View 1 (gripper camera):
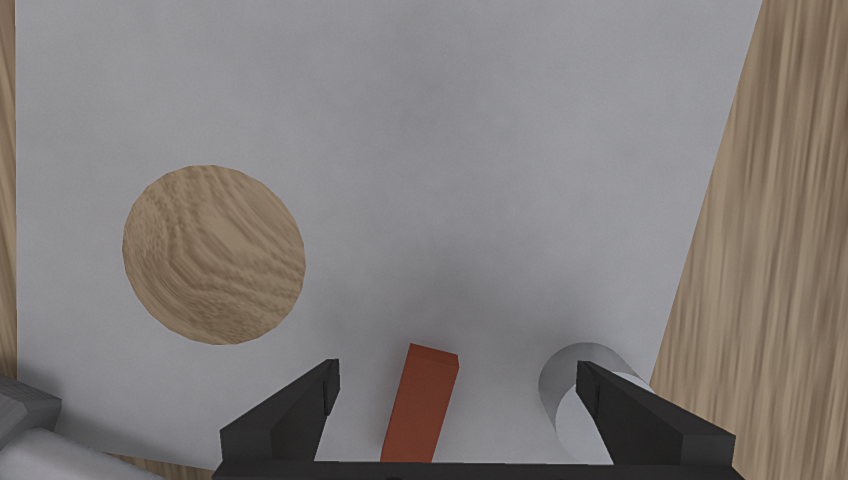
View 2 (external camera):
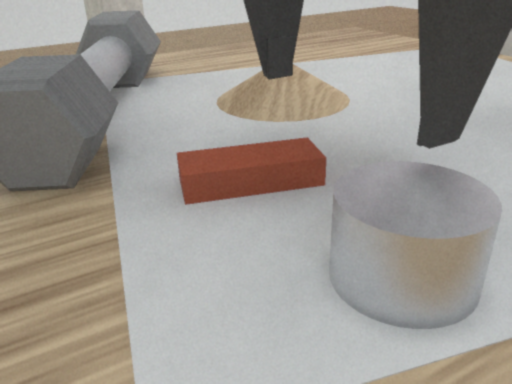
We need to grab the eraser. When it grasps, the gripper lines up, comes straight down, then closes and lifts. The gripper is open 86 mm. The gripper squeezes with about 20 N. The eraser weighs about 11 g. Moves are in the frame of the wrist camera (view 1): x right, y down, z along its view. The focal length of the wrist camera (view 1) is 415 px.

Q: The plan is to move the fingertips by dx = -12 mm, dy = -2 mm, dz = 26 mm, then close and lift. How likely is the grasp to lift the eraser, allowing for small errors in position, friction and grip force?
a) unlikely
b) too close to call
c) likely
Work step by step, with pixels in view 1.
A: Open fingertips: (324, 350) and (526, 351)
Their height above the table: 5 mm
Way in: clear.
The fingers overlap it by 6 mm from their tips.
Width at the pads: 21 mm
Once gripped, the pads press on it about 5° from head-on.
Weight: about 11 g
Center of mass: (418, 410), 25 mm horizontally from the middle of where it's gripped
The pads can hold that.
Answer: c

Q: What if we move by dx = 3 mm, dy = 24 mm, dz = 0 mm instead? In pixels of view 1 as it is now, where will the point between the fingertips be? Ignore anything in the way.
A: (465, 440)
